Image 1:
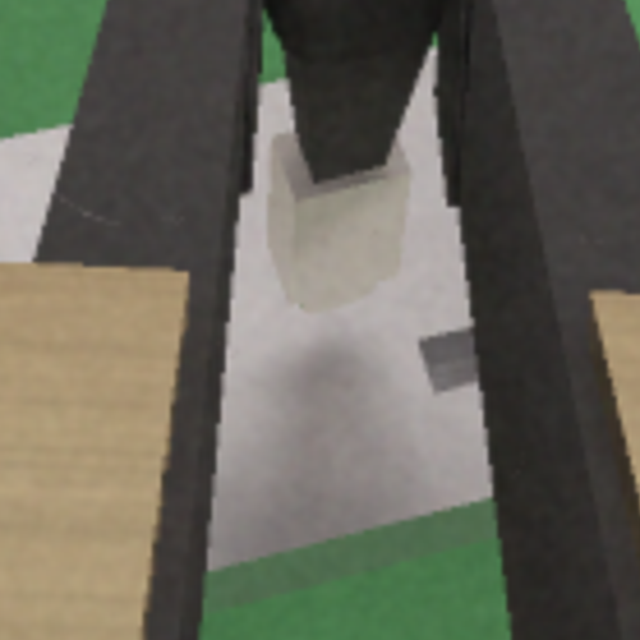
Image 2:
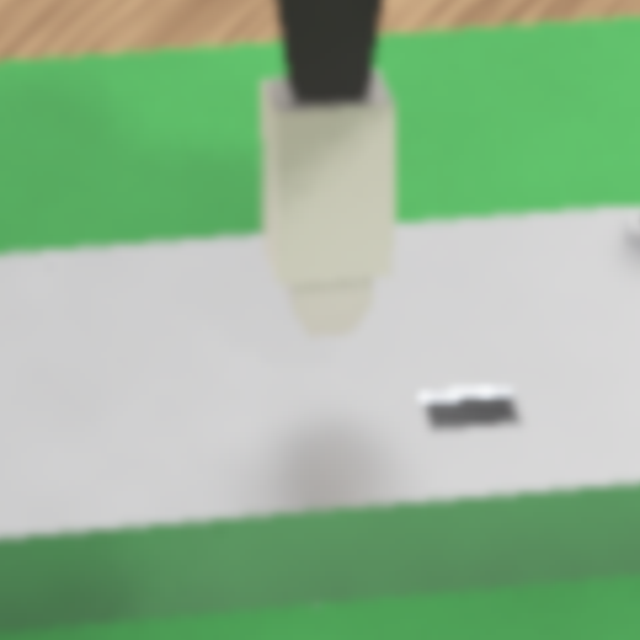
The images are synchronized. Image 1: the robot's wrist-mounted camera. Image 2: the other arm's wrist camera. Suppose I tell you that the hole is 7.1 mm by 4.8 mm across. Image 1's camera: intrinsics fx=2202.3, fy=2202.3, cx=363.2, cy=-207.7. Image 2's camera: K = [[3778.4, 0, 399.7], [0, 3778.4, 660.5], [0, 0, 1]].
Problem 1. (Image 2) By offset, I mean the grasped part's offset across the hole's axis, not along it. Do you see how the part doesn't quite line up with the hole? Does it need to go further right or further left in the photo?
It needs to go further right.

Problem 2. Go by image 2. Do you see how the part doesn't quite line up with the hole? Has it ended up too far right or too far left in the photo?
It's ended up too far left.

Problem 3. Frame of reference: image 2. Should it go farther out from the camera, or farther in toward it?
Farther in toward the camera, 3 mm.

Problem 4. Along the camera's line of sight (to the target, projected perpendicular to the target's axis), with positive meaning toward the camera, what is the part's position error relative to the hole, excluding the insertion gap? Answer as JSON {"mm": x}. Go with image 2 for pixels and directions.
{"mm": -3}

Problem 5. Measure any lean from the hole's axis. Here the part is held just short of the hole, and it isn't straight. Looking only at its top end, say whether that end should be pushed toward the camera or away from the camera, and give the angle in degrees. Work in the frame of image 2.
Toward the camera, 3°
